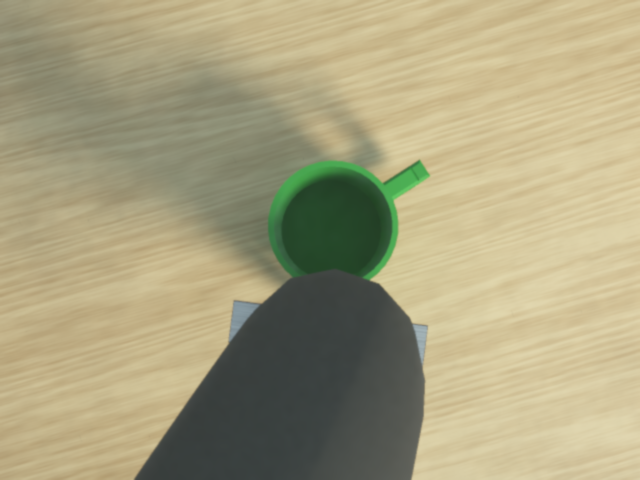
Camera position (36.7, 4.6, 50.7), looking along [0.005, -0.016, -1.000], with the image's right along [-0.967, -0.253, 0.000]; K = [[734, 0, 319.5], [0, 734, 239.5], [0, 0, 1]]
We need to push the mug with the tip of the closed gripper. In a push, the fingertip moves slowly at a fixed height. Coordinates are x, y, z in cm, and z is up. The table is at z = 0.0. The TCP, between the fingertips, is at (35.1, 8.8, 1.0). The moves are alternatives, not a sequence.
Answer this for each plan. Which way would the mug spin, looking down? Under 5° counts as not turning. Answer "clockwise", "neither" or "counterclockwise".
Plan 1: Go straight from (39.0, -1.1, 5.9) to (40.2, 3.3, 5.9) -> counterclockwise
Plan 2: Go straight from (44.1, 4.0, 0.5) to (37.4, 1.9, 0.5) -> clockwise
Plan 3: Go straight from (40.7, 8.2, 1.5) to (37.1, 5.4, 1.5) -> counterclockwise
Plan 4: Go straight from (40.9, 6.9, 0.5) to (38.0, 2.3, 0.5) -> clockwise
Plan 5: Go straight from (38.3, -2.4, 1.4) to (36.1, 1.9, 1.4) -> neither
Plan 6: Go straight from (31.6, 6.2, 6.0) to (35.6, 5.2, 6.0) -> clockwise
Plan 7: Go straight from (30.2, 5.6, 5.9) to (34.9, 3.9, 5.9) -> clockwise
